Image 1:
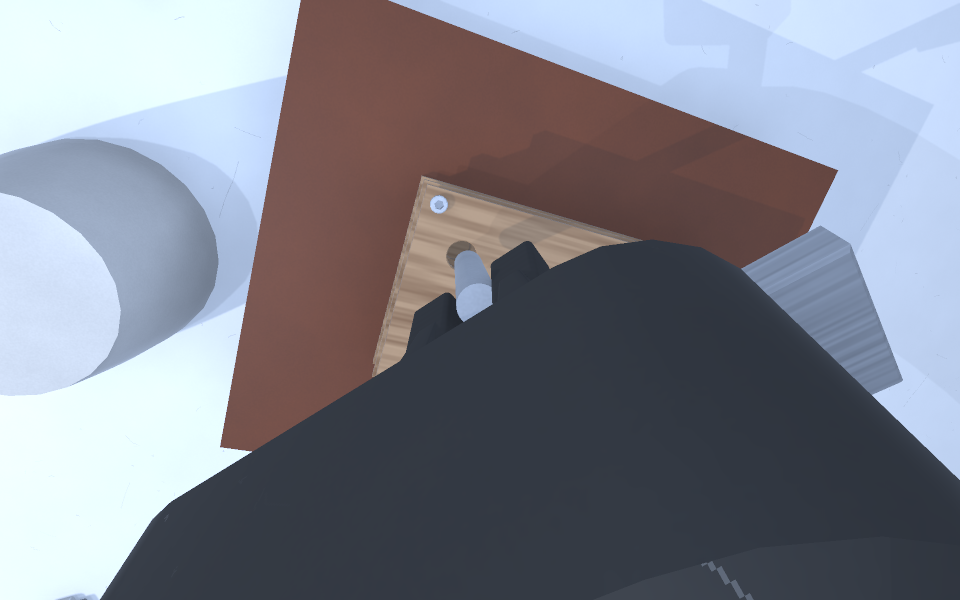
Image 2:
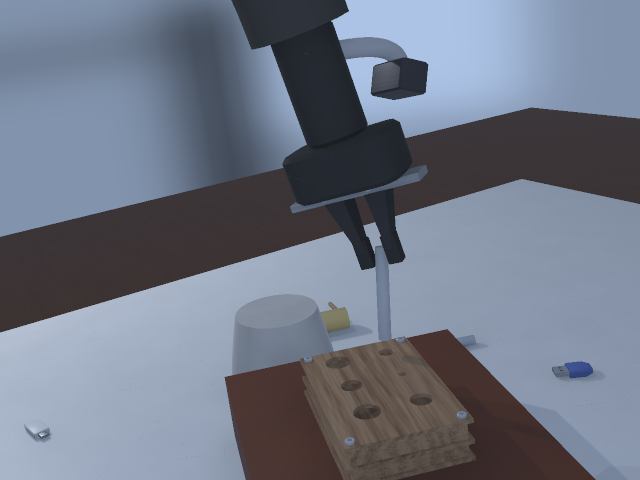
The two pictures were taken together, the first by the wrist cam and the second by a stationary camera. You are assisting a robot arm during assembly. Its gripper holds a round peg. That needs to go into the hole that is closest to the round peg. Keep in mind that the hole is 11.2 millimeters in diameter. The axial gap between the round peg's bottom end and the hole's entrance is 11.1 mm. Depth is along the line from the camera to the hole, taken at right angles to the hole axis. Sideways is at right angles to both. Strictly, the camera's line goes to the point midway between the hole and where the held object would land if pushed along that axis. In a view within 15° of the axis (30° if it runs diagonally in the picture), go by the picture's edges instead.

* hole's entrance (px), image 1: (462, 256)
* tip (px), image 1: (468, 264)
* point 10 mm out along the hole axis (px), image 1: (466, 263)
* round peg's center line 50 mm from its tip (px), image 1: (474, 289)
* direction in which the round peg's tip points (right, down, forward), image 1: [-0.06, -0.20, 0.98]
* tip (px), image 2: (385, 339)
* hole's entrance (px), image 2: (386, 352)
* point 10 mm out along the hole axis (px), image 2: (384, 340)
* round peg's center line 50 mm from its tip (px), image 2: (382, 273)
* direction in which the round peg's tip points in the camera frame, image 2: [0.05, 0.99, 0.14]
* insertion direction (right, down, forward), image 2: [0.12, 0.94, 0.31]
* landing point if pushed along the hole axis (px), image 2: (386, 352)
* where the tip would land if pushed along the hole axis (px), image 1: (463, 256)

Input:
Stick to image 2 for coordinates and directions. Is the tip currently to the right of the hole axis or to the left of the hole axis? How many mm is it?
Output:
right, 0.2 mm

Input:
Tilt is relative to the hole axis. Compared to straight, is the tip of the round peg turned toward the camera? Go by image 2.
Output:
Yes

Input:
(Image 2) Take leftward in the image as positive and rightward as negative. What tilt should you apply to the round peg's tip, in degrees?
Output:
-3.4°

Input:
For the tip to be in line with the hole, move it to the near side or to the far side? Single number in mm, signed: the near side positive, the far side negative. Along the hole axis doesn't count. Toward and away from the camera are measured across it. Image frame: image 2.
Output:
-0.5

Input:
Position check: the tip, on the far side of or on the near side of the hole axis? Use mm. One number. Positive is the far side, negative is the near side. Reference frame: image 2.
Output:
-0.5
